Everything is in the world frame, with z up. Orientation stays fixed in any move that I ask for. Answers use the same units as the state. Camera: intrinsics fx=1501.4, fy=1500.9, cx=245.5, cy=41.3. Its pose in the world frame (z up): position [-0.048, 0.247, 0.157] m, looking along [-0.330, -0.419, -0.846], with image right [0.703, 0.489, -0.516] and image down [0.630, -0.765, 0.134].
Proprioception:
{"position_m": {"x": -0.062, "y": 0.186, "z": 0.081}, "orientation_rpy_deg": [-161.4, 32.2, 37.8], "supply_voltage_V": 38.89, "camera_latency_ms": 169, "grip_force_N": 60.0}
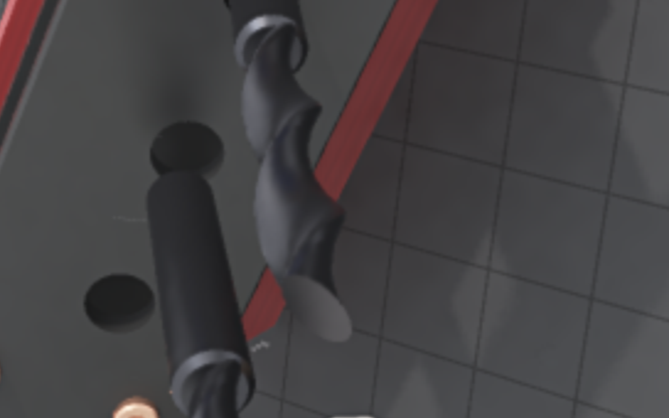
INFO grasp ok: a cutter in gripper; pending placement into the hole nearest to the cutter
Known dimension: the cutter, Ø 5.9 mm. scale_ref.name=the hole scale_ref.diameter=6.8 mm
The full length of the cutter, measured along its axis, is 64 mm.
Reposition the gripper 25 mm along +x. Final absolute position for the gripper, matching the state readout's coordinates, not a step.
{"x": -0.037, "y": 0.186, "z": 0.081}
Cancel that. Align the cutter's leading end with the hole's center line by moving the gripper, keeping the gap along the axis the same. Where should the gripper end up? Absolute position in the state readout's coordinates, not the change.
{"x": -0.061, "y": 0.186, "z": 0.080}
